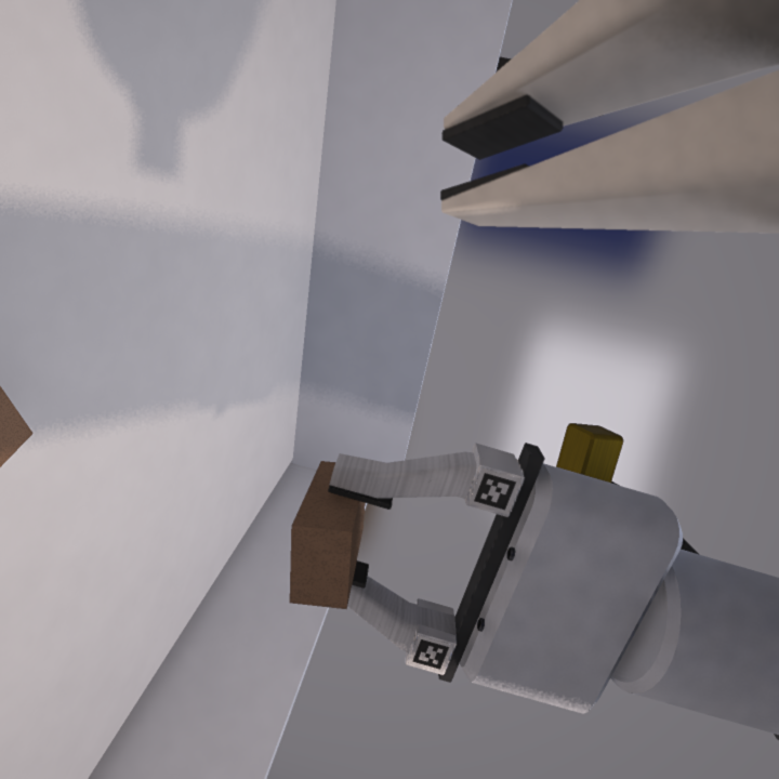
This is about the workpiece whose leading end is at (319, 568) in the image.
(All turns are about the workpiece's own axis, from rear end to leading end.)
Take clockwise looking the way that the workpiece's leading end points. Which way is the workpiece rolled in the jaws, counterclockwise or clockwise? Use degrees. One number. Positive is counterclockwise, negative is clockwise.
-11
